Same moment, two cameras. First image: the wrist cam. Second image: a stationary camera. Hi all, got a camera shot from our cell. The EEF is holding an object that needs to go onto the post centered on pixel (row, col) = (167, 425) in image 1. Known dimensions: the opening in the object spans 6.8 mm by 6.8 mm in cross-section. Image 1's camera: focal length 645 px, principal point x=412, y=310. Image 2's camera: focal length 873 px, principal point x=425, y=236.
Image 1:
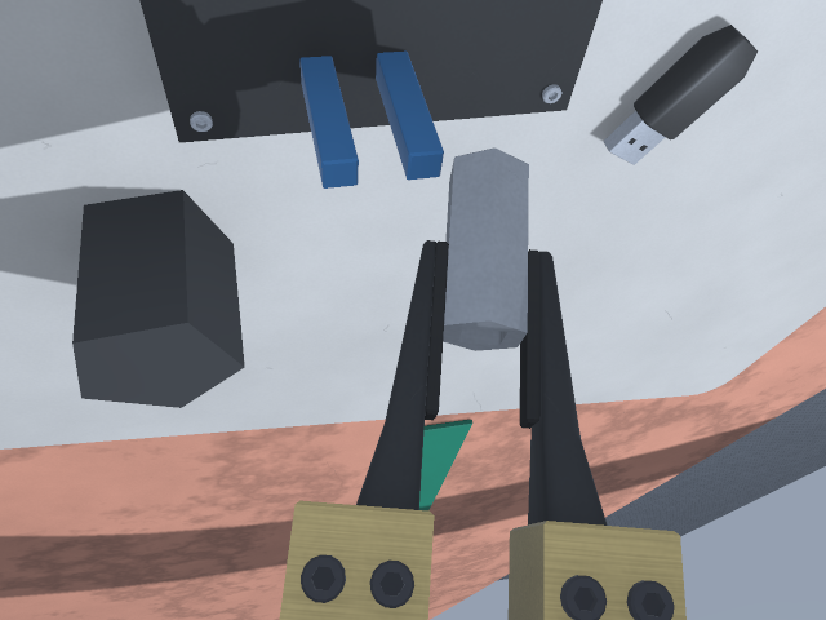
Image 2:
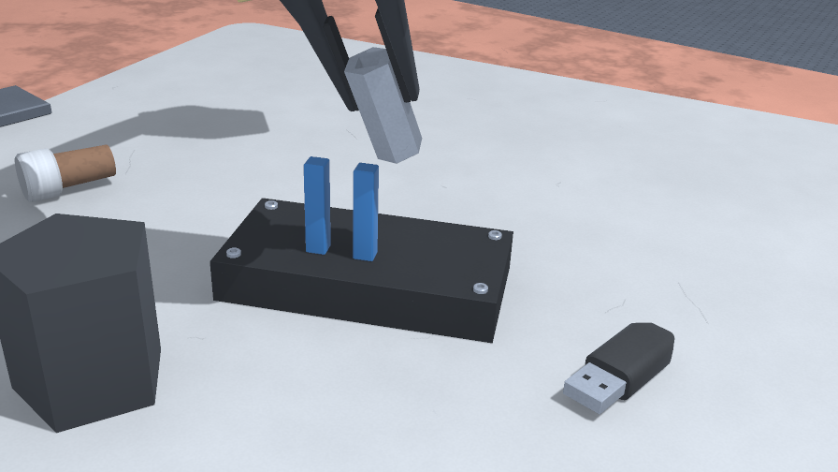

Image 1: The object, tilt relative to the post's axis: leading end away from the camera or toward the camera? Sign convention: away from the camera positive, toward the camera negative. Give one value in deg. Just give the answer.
-7
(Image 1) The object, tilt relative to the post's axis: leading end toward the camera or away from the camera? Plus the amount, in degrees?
Toward, 7°
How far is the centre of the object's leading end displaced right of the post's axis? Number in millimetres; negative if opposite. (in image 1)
9.9
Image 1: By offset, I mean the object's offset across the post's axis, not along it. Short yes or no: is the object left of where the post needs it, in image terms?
No
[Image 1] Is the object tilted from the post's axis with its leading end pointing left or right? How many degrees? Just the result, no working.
Right, 20°
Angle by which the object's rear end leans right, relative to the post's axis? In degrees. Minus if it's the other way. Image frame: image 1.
-20
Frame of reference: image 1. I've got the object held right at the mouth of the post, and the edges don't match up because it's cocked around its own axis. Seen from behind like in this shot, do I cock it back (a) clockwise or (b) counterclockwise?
a
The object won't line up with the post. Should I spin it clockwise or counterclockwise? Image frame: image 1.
Spin it 2° clockwise.
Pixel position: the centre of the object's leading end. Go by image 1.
x=488, y=171
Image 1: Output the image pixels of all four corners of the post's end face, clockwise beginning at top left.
x=411, y=156, x=442, y=153, x=438, y=177, x=409, y=179
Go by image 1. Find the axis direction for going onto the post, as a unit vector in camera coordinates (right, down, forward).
[-0.22, -0.81, 0.55]
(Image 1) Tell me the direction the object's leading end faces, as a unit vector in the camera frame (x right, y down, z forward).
[0.07, -0.93, 0.36]
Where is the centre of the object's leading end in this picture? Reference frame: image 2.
x=400, y=149
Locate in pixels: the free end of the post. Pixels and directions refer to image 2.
x=366, y=167
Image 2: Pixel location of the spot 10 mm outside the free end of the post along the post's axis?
x=366, y=135
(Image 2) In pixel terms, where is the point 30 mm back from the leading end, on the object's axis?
x=368, y=61
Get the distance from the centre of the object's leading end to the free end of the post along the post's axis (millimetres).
5.7 mm
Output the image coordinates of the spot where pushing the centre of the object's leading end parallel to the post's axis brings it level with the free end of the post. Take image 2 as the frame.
x=399, y=167
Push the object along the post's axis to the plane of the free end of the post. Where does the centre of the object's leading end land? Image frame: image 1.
x=478, y=149
